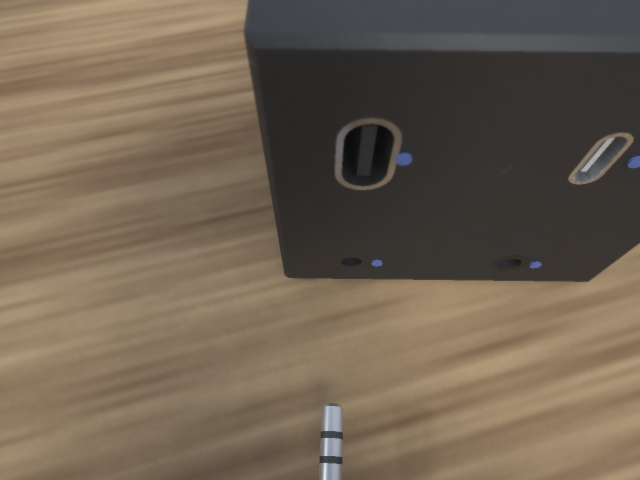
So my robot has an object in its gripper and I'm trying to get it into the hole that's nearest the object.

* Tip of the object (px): [332, 404]
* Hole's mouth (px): [351, 261]
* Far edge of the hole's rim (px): [351, 266]
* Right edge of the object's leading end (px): [340, 404]
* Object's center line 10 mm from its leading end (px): [330, 473]
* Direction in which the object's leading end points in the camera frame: [0.05, -0.87, 0.49]
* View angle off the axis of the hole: 63.9°
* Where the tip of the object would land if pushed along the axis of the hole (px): [332, 266]

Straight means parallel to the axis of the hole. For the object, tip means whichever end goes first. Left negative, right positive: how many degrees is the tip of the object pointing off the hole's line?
1.9°

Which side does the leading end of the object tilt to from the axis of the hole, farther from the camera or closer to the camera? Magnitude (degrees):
Farther, 0.9°

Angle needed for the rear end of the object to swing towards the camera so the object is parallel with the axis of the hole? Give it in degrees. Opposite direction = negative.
-0.9

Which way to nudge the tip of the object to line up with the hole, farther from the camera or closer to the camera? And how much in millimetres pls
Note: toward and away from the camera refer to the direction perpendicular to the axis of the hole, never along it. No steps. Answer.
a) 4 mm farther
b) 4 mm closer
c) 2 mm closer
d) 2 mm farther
c

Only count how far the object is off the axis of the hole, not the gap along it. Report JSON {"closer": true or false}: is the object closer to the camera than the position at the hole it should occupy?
{"closer": false}
